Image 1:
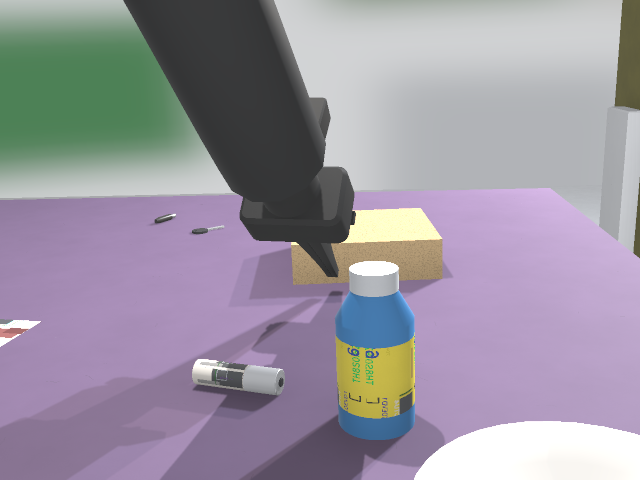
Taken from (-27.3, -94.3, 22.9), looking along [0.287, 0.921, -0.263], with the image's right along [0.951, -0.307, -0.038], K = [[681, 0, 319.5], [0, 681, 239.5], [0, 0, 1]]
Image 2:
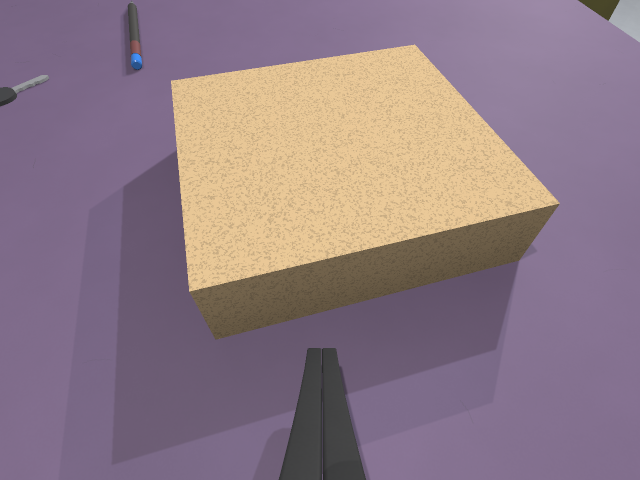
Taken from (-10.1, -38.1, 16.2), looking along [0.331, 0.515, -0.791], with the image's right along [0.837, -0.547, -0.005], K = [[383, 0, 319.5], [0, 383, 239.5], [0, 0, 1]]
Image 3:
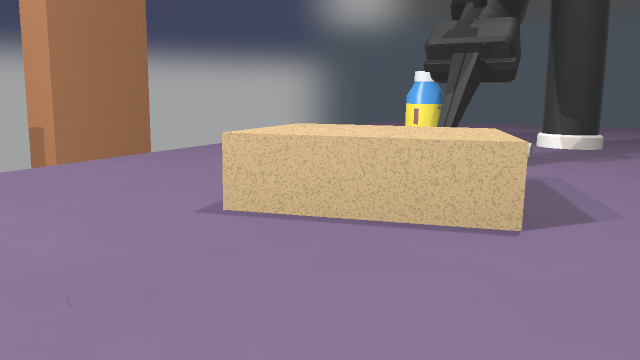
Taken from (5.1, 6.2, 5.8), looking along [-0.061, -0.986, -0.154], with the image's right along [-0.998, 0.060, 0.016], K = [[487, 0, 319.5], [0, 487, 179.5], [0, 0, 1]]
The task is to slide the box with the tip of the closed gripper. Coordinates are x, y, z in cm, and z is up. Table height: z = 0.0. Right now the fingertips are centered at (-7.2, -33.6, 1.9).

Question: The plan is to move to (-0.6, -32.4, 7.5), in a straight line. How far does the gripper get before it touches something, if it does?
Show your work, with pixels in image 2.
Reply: Path of the gripper's tip: (321, 356) to (463, 163)
Height above the table: 1.9 cm to 7.5 cm
Nothing is in the way.
Answer: All the way
